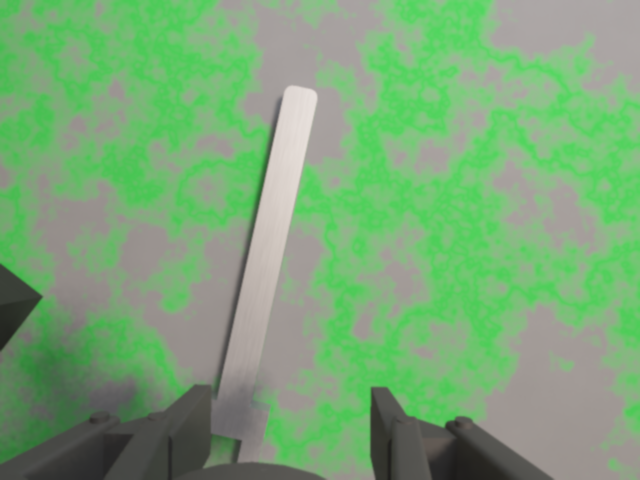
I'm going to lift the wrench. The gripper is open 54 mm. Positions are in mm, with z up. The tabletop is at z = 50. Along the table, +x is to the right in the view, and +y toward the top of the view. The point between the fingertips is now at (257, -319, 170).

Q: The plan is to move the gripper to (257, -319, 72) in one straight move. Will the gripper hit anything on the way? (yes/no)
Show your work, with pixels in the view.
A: Path of the gripper's tip: (290, 420) to (303, 347)
Height above the table: 120 mm to 22 mm
Nothing is in the way.
Answer: no
